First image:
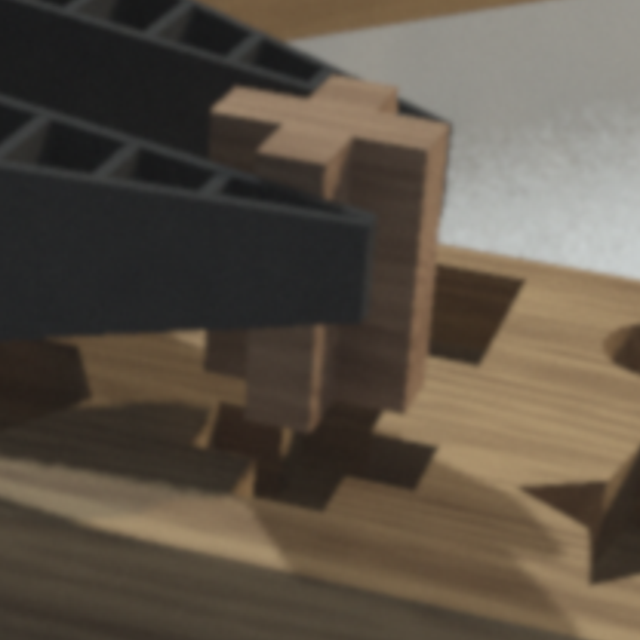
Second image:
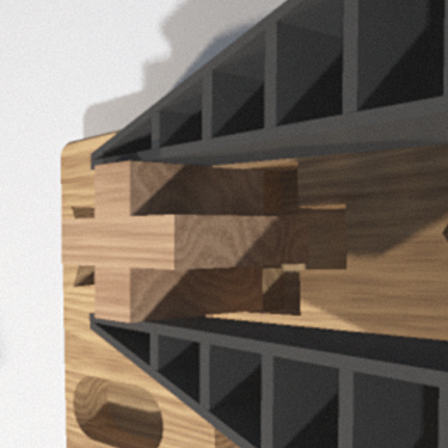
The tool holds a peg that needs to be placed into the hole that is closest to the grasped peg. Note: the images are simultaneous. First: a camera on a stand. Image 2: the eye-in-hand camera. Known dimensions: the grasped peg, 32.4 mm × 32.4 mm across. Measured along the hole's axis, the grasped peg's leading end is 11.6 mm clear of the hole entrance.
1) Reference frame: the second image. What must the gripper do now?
It's lined up and straight, so push it straight in.
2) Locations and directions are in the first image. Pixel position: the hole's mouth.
x=313, y=444
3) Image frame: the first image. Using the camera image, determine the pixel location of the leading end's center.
x=313, y=378
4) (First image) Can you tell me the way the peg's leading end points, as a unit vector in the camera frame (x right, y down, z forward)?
[-0.04, 0.82, 0.57]
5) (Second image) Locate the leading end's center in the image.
x=243, y=240
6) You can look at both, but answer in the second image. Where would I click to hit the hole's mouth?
x=271, y=239
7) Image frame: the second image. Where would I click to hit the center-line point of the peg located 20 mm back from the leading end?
x=185, y=241
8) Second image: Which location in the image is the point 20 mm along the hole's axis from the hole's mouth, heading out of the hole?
x=217, y=239
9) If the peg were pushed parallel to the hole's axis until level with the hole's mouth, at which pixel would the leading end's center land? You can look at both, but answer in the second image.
x=274, y=240
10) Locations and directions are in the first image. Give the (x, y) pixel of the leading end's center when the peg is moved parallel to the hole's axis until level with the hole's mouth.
x=309, y=443
